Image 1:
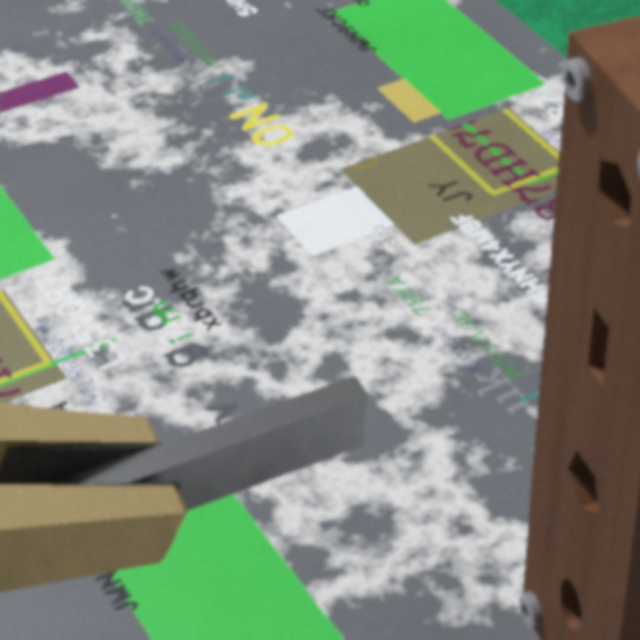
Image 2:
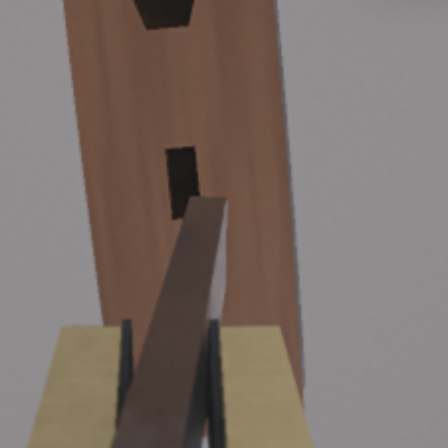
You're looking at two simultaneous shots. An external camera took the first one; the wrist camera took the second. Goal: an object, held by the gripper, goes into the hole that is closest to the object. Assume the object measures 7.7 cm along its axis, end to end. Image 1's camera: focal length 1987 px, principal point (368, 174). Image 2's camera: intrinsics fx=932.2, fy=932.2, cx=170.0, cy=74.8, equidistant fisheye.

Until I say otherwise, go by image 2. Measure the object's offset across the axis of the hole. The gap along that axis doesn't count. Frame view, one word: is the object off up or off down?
up

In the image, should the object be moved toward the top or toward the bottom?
Bottom

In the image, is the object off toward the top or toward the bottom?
Top

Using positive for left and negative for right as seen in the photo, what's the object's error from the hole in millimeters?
-3 mm

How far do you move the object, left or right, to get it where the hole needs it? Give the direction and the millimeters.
3 mm left

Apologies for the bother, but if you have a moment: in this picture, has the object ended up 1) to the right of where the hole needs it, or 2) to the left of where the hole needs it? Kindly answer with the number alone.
1

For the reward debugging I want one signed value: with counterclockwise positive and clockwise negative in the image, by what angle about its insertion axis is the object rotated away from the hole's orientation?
-6°

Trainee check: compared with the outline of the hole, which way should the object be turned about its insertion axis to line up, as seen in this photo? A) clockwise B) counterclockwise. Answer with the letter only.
B

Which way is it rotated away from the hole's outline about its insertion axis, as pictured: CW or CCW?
CW

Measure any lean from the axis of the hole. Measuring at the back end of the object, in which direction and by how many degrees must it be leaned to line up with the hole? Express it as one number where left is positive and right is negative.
-5°
